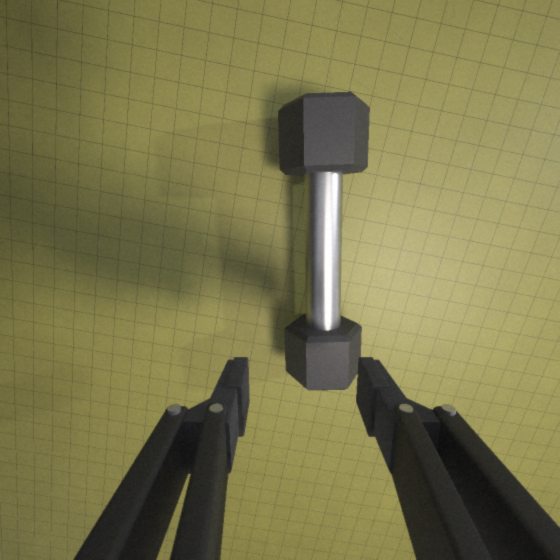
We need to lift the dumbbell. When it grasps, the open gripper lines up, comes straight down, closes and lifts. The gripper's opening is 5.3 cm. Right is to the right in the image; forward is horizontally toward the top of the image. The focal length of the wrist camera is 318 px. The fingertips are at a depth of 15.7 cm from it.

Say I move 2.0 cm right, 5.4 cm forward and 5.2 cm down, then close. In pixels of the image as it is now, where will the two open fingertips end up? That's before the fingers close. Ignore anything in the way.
(287, 254) and (375, 253)

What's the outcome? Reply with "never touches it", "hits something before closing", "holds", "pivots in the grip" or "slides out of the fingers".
never touches it

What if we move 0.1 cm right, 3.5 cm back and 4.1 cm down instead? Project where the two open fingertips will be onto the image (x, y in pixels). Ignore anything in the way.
(257, 392) and (340, 392)

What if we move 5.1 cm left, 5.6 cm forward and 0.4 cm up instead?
(129, 271) and (250, 271)

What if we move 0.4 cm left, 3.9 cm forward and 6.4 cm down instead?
(251, 273) and (332, 272)

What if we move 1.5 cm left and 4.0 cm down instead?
(231, 343) and (317, 343)
